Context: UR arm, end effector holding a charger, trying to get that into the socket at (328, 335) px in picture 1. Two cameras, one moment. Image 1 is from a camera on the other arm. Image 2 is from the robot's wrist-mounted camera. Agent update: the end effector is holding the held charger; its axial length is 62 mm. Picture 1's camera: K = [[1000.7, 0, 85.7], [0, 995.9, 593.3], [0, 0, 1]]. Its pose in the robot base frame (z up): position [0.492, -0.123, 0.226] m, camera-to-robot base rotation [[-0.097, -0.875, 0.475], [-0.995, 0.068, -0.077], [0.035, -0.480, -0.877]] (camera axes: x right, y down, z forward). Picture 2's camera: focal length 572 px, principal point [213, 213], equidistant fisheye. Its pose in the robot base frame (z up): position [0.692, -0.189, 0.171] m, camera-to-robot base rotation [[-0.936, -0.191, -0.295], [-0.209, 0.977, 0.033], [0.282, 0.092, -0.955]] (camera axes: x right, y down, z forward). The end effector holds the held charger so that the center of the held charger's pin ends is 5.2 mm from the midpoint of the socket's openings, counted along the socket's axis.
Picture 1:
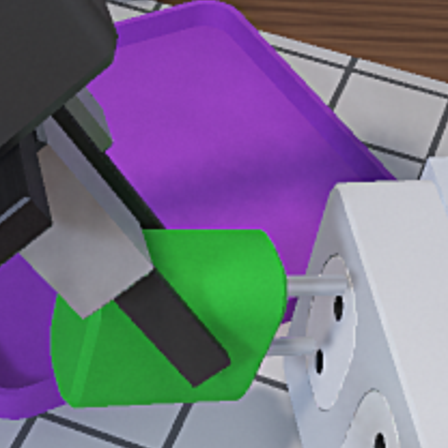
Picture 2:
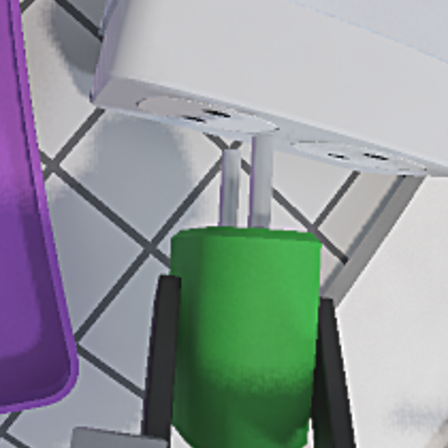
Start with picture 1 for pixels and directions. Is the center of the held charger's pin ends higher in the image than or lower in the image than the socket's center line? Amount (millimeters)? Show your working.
Tip at [327, 316], socket at [328, 335]
Gap along the axis ≈ 5.2 mm
Pushed straight in, it lands at [349, 315]
Its miss has a component of 19.2 px toward the top of the picture
Scale that way ≈ 4.31 px/mm
Offset = 19.2 / 4.31 = 4.5 mm
Final answer: 4.5 mm higher
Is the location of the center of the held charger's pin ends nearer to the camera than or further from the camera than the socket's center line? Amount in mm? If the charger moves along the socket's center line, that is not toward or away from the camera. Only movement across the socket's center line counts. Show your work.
Picture 1: tip at [327, 316], socket at [328, 335]
Picture 2: tip at [246, 143], socket at [204, 116]
Let g be the gap along the axis, d the offset away from picture 1's camera, and s the offset downward in picture 1
s ≈ -4.4 mm
In picture 1 it looks 0.3 mm out along the axis: 0.95 g + 0.32 d = 0.3
In picture 2 it looks 9.9 mm across the axis (right is positive): -0.84 d + 0.54 s = 9.9
Solving: g = 5.2 mm, d = -14.6 mm
Final answer: 14.6 mm nearer
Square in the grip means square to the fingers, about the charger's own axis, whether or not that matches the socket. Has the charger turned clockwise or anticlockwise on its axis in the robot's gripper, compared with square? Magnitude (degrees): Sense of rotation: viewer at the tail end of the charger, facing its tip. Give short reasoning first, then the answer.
Across its tip, its midline runs from [324, 309] to [330, 323]
Square in the fingers, that would run from [324, 311] to [331, 321]
So it's rolled about 9° clockwise
Final answer: 9° clockwise
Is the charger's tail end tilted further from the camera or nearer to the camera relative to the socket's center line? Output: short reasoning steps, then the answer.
If it were straight, the charger would be seen about 72° from end-on
It's seen about 61° from end-on
Its tail end leans 72 - 61 = 11° nearer to the camera, so its tip points further from the camera
Final answer: nearer
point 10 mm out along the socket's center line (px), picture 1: [288, 337]
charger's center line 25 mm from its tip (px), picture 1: [227, 318]
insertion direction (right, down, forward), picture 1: [0.99, -0.07, 0.08]
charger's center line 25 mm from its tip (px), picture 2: [240, 261]
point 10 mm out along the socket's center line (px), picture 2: [195, 158]
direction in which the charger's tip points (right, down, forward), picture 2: [0.06, -1.00, 0.08]
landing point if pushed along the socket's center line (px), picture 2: [251, 119]
